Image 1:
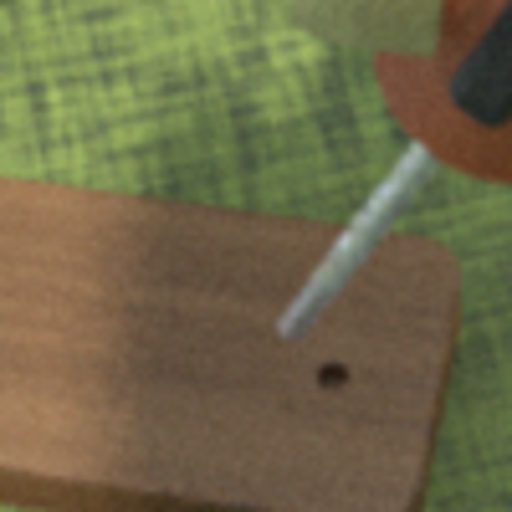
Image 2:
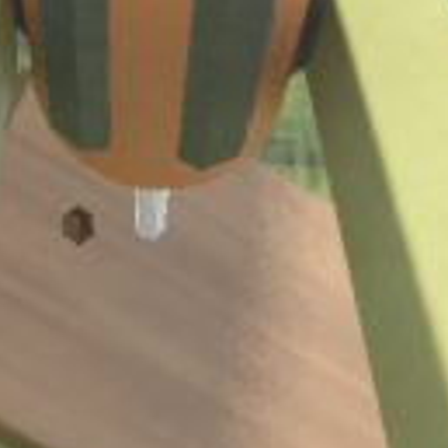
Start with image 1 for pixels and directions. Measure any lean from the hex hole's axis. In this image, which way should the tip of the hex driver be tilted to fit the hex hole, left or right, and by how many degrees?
Right, 24.4 degrees
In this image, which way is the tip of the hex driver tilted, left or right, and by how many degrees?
Left, 24.4 degrees
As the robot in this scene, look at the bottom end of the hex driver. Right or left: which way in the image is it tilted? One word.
left
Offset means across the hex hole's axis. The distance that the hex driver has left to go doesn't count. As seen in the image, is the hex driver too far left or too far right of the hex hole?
Too far left
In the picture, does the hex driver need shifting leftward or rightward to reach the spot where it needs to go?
It needs shifting rightward.
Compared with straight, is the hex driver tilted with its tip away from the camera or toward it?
It's tilted with its tip away from the camera.
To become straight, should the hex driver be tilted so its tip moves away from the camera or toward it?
It should be tilted so its tip moves toward the camera.
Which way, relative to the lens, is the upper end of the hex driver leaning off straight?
Toward the lens
